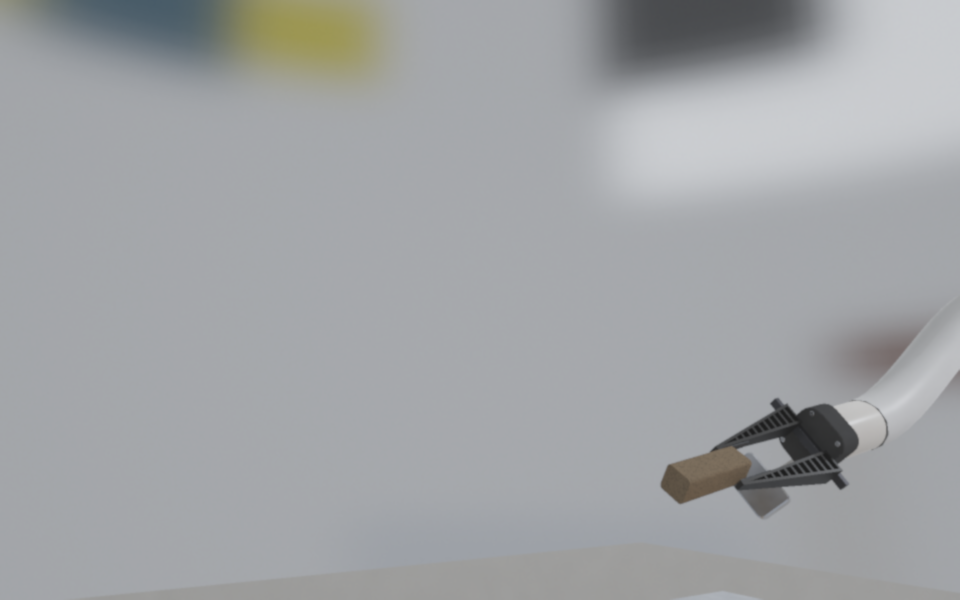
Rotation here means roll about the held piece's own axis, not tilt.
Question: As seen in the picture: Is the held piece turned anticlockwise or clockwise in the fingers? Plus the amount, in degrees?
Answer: 20° anticlockwise

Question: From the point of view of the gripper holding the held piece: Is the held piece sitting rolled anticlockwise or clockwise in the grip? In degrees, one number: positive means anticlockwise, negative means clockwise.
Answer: -20

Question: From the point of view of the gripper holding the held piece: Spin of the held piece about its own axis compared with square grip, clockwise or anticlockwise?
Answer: clockwise
